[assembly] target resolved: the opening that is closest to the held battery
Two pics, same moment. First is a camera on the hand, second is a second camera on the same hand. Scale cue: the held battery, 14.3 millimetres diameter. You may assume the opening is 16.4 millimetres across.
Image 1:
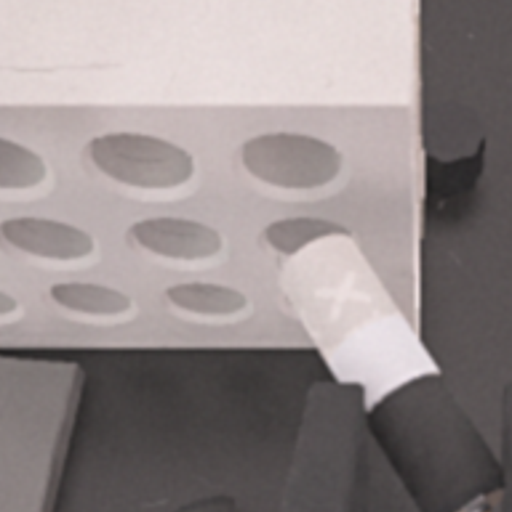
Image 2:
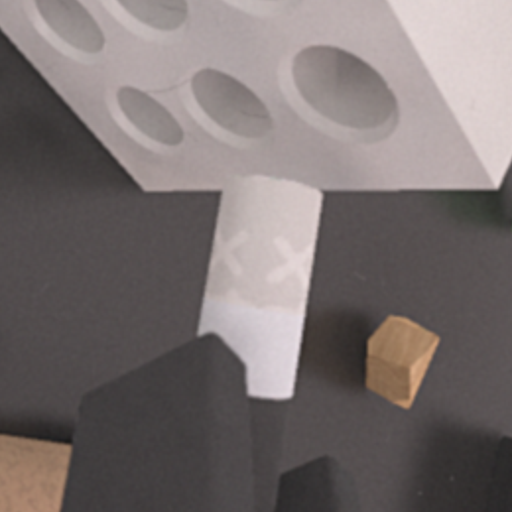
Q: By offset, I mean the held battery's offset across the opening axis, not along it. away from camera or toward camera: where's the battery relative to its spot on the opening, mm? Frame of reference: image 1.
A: away from camera, 5.4 mm

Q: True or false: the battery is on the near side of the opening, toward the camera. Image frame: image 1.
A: False

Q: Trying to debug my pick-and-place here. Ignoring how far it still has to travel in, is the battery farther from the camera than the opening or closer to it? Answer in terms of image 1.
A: Farther

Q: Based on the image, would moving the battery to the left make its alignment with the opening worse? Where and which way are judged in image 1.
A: No

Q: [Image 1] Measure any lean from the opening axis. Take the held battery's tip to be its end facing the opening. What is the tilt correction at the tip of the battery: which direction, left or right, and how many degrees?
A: Right, 31°

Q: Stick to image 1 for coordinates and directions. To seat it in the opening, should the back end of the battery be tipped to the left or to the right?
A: left

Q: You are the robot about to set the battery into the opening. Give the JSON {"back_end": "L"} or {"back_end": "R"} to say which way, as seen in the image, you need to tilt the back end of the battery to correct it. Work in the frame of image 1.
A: {"back_end": "L"}
